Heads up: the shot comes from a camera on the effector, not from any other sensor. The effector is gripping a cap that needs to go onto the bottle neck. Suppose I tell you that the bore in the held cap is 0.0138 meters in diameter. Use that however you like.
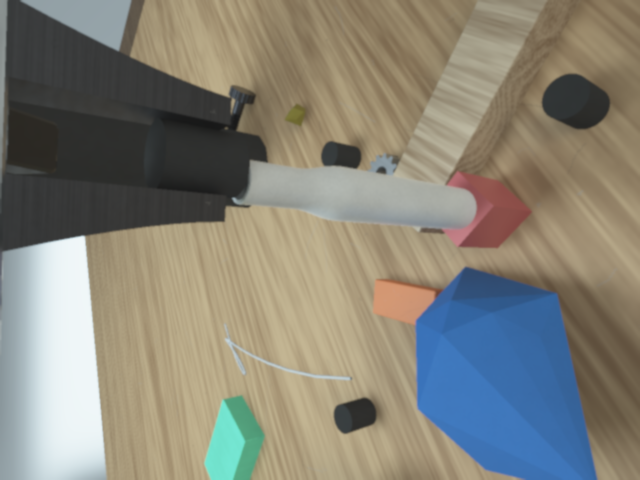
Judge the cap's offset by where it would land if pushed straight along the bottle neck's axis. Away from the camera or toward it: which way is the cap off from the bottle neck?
toward
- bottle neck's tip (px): [239, 181]
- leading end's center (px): [235, 166]
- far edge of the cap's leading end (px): [221, 165]
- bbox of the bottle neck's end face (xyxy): [229, 158, 250, 204]
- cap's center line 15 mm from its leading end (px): [179, 158]
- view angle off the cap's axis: 64.1°
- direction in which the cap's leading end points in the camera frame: [0.79, 0.03, 0.62]
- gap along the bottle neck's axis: 2.9 mm
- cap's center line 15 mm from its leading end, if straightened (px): [179, 158]
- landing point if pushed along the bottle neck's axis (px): [244, 168]
